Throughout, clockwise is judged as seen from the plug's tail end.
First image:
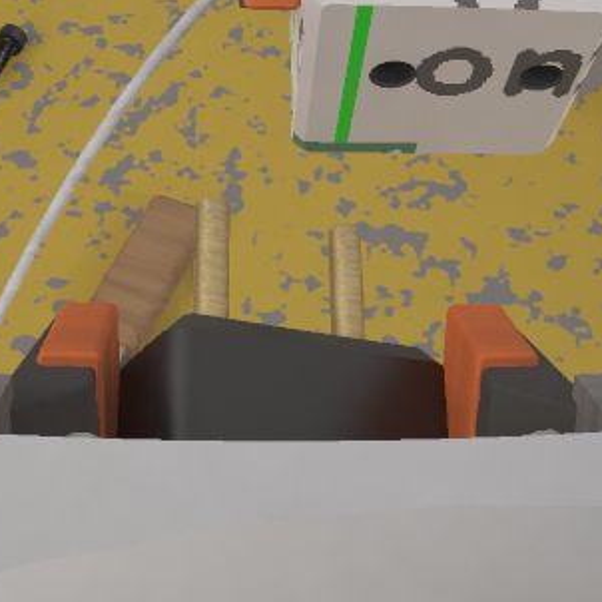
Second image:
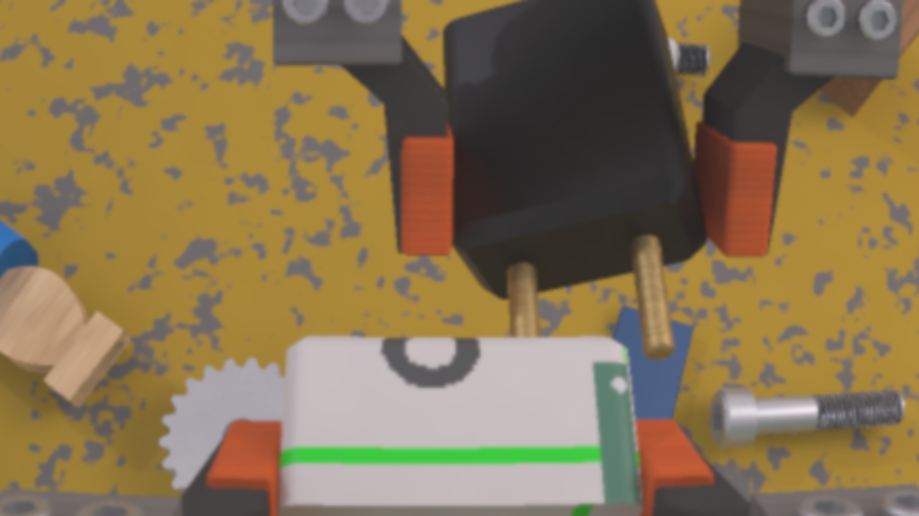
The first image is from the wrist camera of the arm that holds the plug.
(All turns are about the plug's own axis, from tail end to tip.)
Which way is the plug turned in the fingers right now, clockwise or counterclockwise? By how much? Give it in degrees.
clockwise, 23°
